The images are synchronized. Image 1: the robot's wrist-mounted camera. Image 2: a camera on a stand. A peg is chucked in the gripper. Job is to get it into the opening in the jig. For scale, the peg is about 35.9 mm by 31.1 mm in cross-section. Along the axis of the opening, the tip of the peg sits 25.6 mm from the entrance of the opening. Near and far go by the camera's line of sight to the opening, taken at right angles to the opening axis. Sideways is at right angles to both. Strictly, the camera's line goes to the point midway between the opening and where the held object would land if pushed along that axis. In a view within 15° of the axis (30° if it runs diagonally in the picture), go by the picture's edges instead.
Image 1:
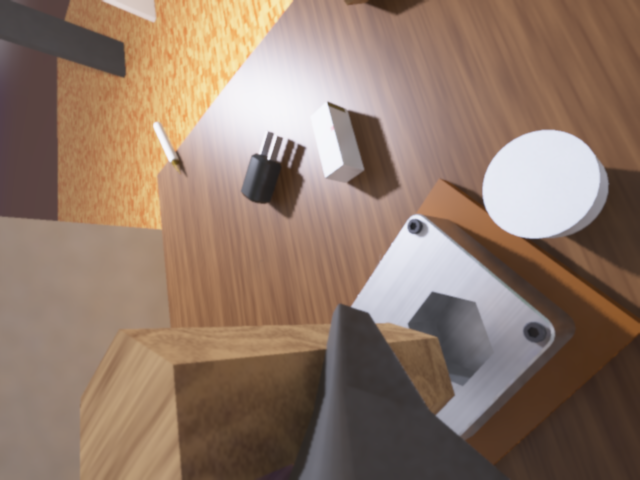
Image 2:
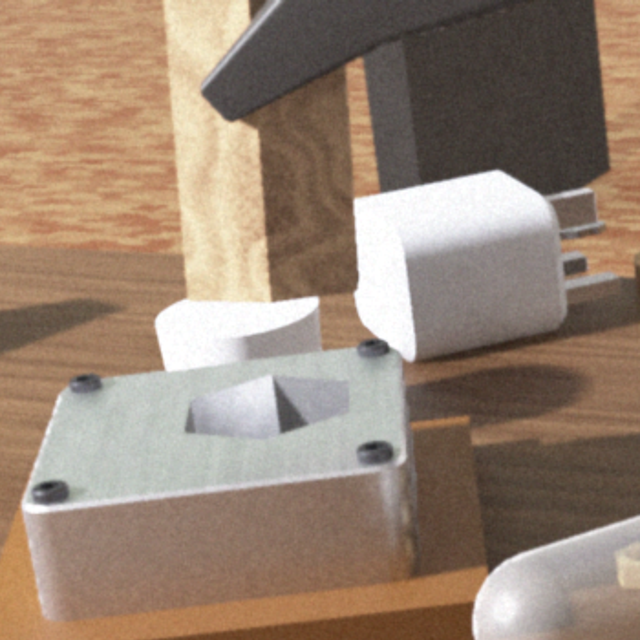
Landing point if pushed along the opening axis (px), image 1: (443, 363)
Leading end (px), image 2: (275, 289)
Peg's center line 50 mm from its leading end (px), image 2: (255, 16)
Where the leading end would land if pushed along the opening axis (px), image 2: (294, 418)
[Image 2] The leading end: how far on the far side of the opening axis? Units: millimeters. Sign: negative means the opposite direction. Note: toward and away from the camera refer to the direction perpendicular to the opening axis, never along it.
-9.3
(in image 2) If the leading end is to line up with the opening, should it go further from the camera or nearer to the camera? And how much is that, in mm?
Further, 9.3 mm
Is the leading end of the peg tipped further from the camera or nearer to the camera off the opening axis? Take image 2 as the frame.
Nearer
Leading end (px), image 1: (403, 374)
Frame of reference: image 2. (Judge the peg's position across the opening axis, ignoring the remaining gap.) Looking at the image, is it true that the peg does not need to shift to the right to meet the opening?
Yes
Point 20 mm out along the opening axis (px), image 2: (253, 307)
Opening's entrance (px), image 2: (268, 406)
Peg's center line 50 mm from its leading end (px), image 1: (308, 398)
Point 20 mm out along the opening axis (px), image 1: (416, 342)
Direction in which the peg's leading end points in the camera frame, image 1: [0.63, 0.15, 0.77]
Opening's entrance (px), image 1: (446, 336)
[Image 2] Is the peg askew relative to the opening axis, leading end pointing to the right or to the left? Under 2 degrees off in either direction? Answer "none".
Left
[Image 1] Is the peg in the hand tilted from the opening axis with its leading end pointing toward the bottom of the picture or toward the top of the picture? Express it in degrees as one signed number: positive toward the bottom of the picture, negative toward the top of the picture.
1.4
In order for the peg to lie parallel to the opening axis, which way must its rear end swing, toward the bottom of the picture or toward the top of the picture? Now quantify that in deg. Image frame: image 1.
Down, 1.4 degrees
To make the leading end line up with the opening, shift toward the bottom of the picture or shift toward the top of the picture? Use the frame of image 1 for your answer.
Up
